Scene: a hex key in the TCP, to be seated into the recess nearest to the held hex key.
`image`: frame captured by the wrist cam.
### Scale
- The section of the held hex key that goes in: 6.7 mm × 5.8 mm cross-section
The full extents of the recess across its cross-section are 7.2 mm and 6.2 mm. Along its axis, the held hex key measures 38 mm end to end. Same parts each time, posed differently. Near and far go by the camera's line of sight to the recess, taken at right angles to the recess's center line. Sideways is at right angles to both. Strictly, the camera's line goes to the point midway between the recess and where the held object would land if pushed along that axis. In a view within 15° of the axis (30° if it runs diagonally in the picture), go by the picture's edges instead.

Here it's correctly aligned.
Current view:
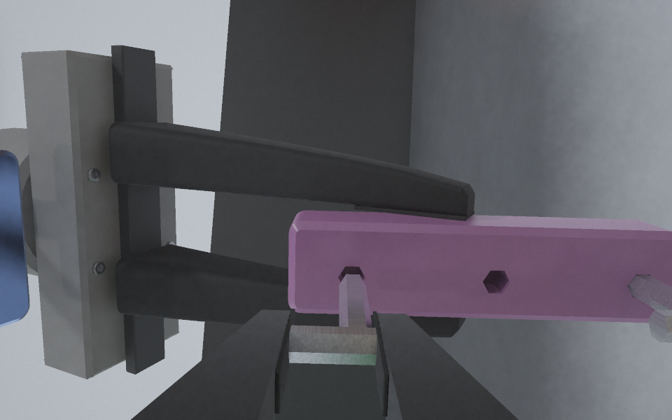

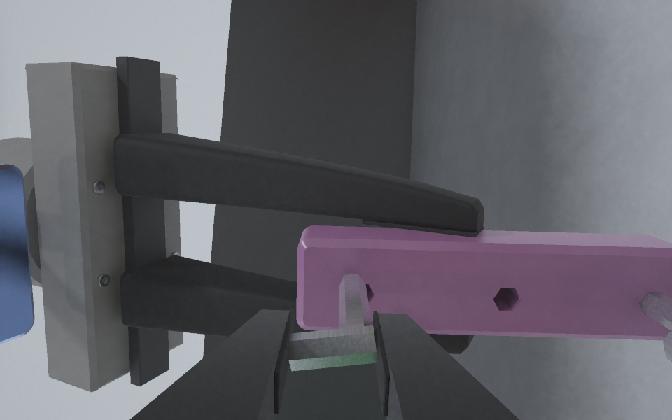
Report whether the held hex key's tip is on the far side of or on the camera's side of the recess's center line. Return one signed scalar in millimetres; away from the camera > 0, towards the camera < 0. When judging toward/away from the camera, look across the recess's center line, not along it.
-4.3
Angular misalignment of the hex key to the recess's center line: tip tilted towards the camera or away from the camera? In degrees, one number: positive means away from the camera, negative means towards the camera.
0
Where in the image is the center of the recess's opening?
(360, 295)
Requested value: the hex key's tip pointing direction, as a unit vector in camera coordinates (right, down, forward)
[0.01, -0.17, 0.98]
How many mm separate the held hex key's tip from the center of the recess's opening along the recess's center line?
3.7 mm

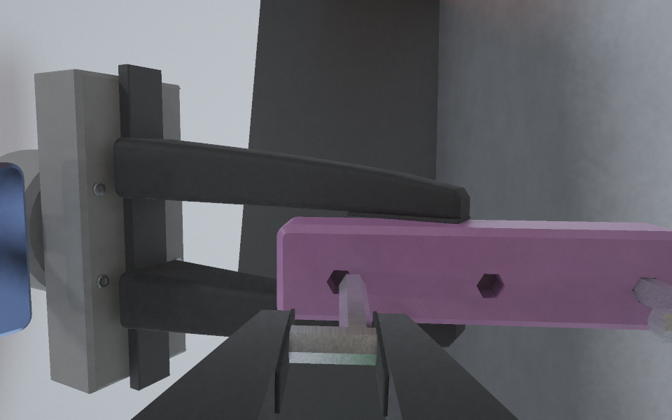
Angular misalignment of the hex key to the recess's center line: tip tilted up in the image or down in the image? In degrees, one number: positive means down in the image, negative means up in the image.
-4
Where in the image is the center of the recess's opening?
(340, 282)
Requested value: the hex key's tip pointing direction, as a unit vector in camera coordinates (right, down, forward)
[0.01, -0.17, 0.98]
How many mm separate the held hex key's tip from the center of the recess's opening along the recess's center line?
Unclear from nearly end-on: probably 0 to 6 mm. A look from the side would settle it.

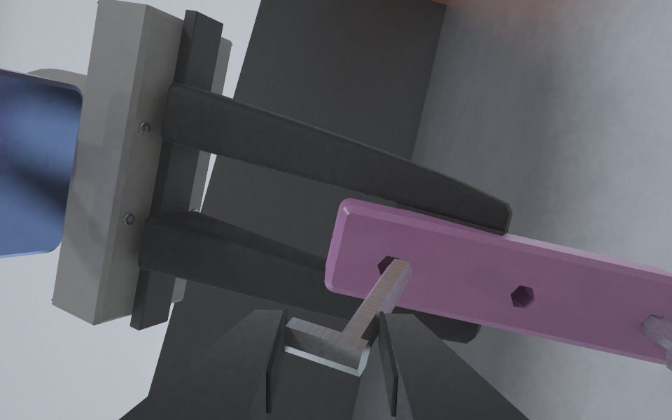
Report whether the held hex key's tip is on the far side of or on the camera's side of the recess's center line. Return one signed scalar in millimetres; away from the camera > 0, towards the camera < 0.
-2.8
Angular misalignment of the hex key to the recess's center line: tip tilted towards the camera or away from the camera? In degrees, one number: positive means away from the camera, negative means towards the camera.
-2
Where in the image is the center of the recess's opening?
(390, 267)
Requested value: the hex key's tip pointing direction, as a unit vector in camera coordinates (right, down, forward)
[0.39, -0.34, 0.86]
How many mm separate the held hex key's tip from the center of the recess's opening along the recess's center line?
15.3 mm
